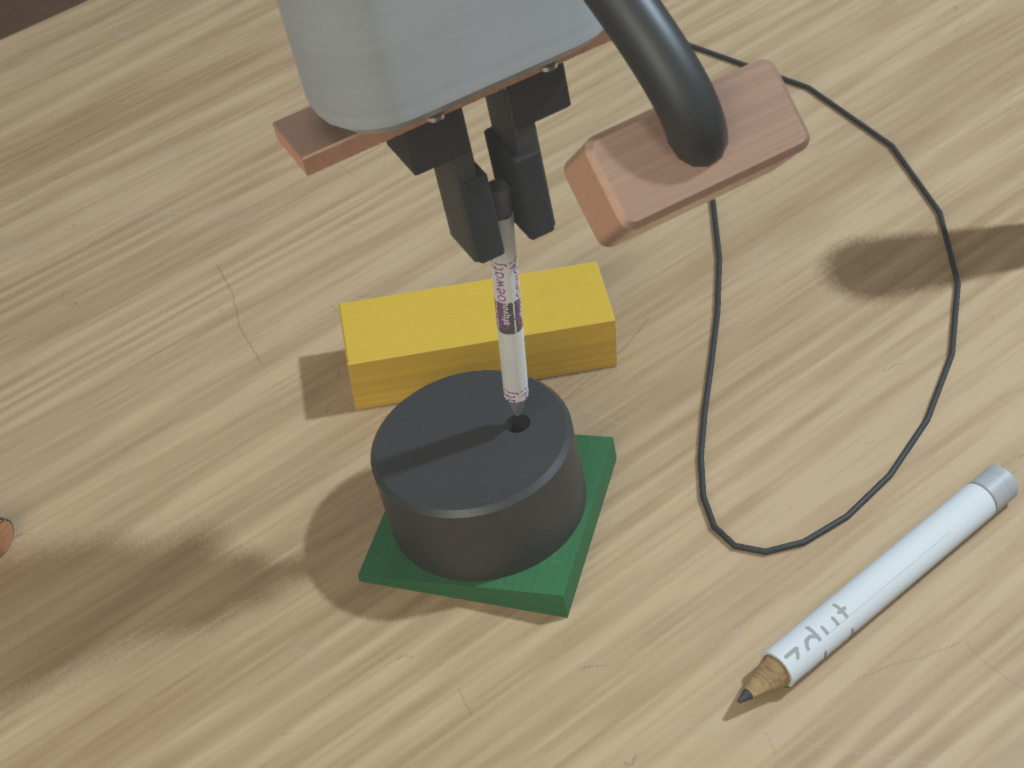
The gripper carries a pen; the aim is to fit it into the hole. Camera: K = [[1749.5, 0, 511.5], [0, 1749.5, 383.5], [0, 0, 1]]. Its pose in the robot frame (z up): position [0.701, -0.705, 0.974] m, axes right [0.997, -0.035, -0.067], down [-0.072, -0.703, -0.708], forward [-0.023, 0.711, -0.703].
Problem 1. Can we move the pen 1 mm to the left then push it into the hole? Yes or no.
No. Swing the pen's rear end 6 degrees to the left and 5 degrees away from the viewer, pivoting on its leading end. Then make that move, and guide it straight in.

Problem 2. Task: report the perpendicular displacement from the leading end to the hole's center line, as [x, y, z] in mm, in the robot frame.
[-0.5, -0.5, 0.0]

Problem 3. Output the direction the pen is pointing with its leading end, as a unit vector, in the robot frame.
[0.00, 0.03, -1.00]

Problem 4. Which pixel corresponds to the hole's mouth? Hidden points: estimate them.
(517, 423)

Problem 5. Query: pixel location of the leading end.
(518, 419)

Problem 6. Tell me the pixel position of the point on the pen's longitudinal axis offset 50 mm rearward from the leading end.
(508, 310)

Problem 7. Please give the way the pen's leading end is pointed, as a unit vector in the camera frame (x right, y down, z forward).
[0.06, 0.68, 0.73]

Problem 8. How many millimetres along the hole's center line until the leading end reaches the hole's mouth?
1 mm

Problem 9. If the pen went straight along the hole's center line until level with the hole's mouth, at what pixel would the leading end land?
(519, 422)

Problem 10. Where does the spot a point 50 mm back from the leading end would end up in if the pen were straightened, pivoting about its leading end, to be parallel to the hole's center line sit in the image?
(490, 305)
